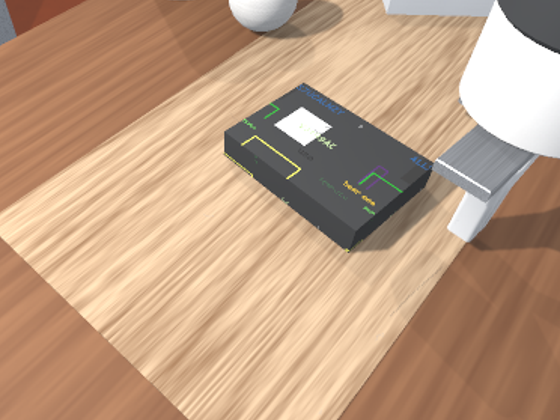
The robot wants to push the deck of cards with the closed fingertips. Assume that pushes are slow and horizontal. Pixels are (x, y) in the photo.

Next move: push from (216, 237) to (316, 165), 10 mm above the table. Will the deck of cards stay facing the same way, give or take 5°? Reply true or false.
true
